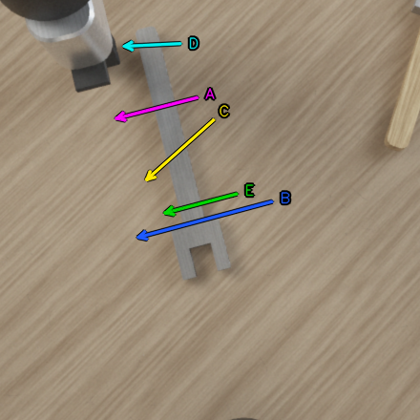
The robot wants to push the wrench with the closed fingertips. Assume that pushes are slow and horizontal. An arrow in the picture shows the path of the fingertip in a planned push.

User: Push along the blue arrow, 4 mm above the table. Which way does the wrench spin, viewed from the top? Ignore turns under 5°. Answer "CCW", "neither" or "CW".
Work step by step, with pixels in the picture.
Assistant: The push goes from [271, 201] to [138, 237].
In the picture, it goes mostly left.
The center of mass is at [178, 159].
The push's line passes below the center of mass.
Pushing left, below the center of mass, turns it clockwise.
Answer: CW
